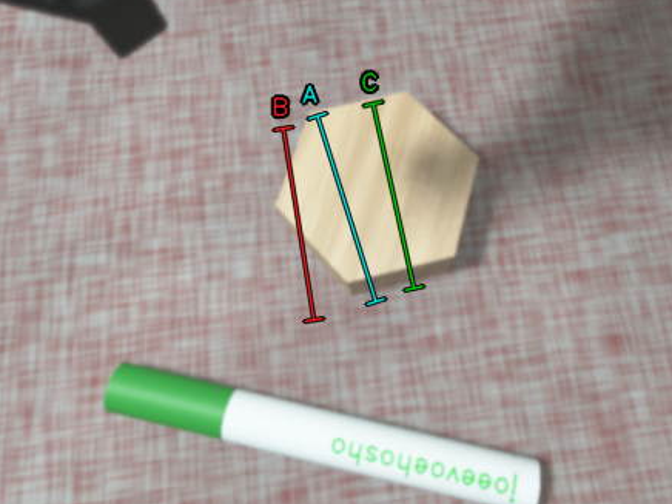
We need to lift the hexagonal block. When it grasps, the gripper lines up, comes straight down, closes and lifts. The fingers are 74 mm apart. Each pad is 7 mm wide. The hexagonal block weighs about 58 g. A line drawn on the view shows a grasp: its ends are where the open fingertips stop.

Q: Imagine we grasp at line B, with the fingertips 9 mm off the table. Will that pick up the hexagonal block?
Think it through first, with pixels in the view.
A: Open fingertips: (283, 128) and (313, 320)
Way in: clear.
The fingers overlap it by 20 mm from their tips.
They meet a corner or a slope.
That's too steep for friction to hold.
Answer: No.
